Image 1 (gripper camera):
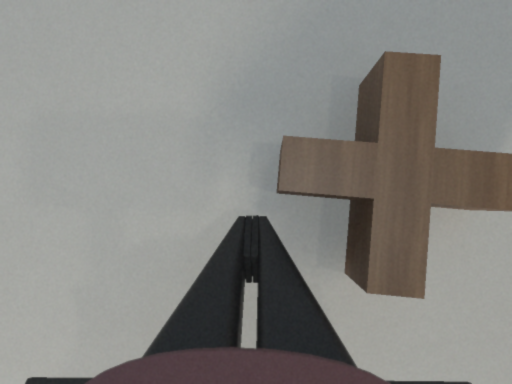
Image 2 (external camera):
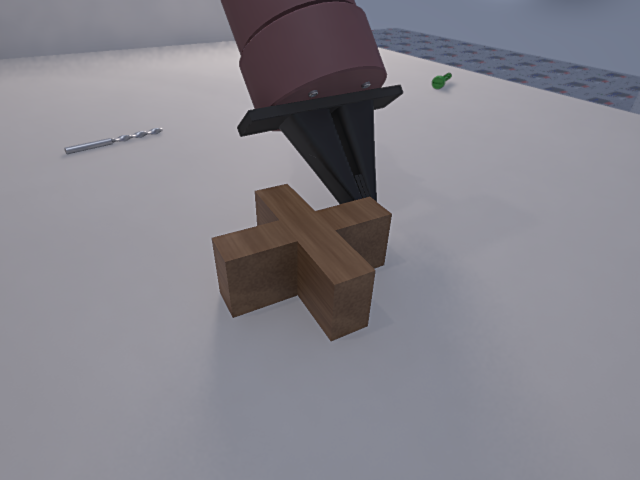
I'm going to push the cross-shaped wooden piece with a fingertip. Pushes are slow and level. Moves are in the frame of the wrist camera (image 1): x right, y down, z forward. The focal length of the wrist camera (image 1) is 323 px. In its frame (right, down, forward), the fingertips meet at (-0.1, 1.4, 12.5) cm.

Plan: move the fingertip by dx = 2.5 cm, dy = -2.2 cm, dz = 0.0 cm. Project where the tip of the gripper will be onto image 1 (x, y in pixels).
(316, 172)

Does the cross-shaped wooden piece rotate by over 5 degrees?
Yes.

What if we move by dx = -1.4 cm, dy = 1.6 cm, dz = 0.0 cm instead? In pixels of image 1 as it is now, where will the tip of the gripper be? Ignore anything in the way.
(216, 269)
